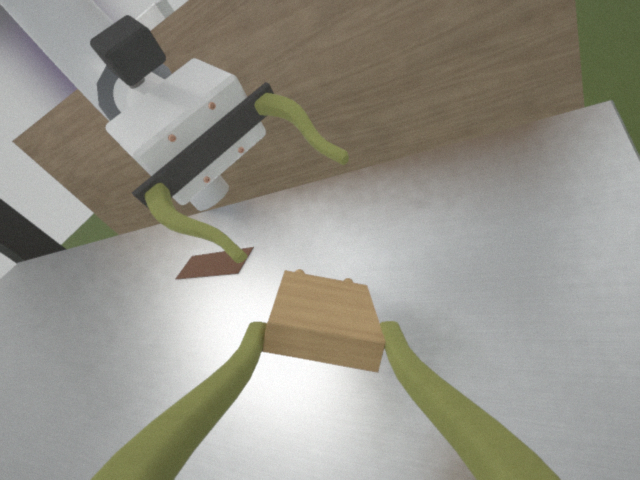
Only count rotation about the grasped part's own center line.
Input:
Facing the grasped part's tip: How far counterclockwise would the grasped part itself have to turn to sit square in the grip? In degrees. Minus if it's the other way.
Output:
-11

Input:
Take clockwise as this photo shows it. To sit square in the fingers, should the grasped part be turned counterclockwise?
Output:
yes

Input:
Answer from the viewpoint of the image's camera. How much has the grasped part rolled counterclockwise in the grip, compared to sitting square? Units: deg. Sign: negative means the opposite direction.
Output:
-11
